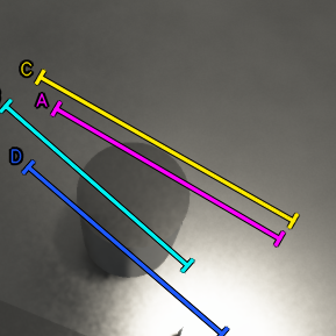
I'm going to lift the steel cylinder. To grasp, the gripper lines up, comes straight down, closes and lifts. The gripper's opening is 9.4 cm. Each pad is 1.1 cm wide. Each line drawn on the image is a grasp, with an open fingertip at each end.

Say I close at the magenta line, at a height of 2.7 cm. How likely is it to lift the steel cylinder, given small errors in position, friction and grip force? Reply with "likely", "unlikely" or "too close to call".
unlikely
